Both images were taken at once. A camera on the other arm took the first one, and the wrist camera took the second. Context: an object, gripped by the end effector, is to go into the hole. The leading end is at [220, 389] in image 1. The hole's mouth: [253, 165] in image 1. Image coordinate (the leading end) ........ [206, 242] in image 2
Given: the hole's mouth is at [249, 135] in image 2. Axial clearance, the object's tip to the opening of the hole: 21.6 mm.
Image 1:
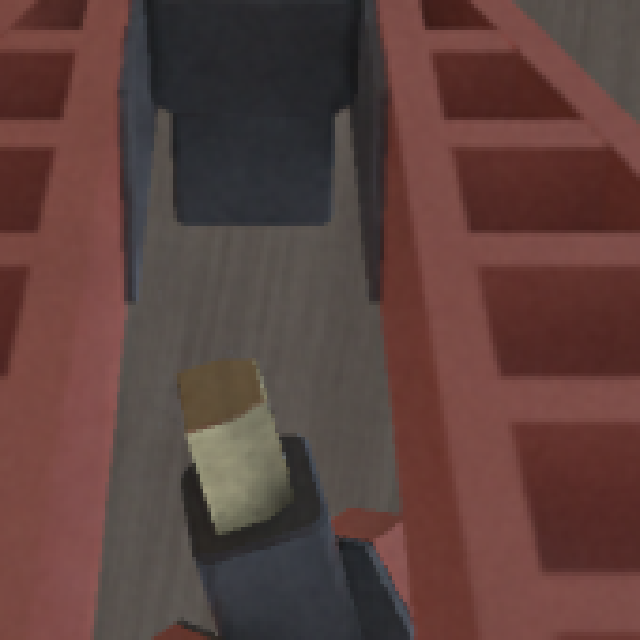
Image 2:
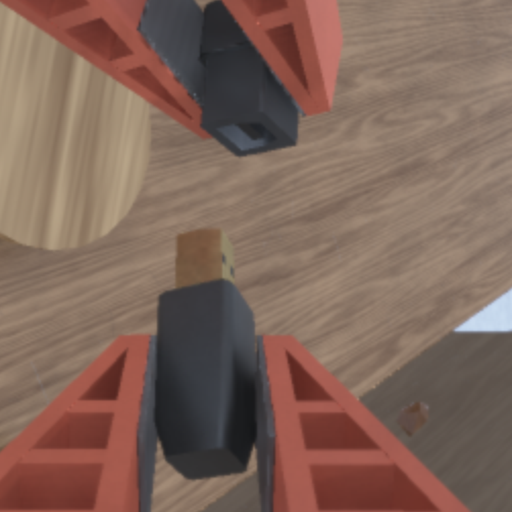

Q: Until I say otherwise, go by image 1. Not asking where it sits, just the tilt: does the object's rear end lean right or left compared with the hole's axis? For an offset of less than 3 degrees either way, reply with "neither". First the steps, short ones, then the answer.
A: Leading end at [220, 389]
30 mm back along its center line: [293, 634]
If it were straight, that would be at [223, 589]
The difference has a component of 68.9 px right
At about 10.49 px/mm, that's 68.9 / 10.49 = 6.6 mm
Its rear end leans asin(6.6 / 30) = 13° that way, so its leading end points left
Answer: Right

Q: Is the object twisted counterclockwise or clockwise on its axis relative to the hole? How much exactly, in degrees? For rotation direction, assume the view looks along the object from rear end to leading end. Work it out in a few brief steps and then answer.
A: Across its leading end, its midline runs from [179, 401] to [260, 377]
Matched to the hole, that would run from [179, 395] to [261, 382]
So it's rolled about 11° clockwise
Answer: Clockwise, 11 degrees

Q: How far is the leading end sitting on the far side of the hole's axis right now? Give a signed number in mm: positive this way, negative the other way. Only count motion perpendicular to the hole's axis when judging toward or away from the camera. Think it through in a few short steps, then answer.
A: Image 1: leading end at [220, 389], hole at [253, 165]
Image 2: leading end at [206, 242], hole at [249, 135]
Let g be the gap along the axis, d the offset away from image 1's camera, and s the offset to the right in image 1
s ≈ -2.9 mm
In image 1 it looks 19.1 mm out along the axis: 0.71 g - 0.7 d - 0.01 s = 19.1
In image 2 it looks 17.7 mm out along the axis: 0.88 g + 0.4 d - 0.25 s = 17.7
Solving: g = 21.7 mm, d = -5.3 mm
Answer: -5.3

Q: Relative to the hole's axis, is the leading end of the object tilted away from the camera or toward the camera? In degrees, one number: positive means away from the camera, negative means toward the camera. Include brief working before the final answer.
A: Leading end at [220, 389]
30 mm back along its center line: [293, 634]
If it were straight, that would be at [223, 589]
The difference has a component of 53.4 px toward the camera
At about 9.86 px/mm, that's 53.4 / 9.86 = 5.4 mm
Its rear end leans asin(5.4 / 30) = 10° that way, so its leading end points away from the camera
Answer: 10
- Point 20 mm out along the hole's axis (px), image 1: [253, 327]
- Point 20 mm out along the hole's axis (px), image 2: [239, 242]
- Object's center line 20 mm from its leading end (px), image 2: [206, 348]
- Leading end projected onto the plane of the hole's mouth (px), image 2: [218, 124]
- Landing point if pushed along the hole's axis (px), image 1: [217, 212]
